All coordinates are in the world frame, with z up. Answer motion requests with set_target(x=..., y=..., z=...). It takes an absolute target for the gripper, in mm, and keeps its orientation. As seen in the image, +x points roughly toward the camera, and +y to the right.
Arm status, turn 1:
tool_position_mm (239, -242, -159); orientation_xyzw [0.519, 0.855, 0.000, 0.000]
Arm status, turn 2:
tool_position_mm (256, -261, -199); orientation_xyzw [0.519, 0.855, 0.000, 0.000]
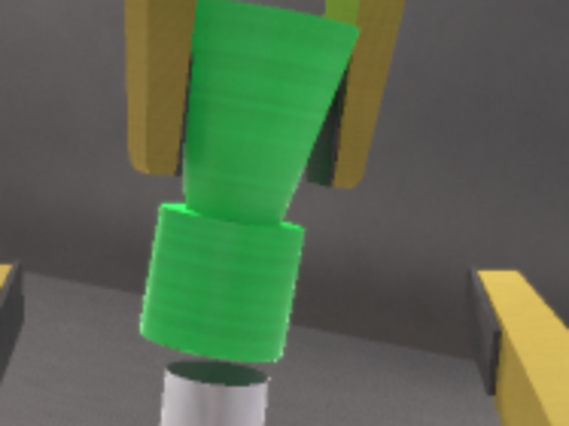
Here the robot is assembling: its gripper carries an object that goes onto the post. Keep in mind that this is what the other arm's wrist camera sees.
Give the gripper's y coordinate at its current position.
-261
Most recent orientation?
[0.519, 0.855, 0.000, 0.000]
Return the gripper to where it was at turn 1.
set_target(x=239, y=-242, z=-159)
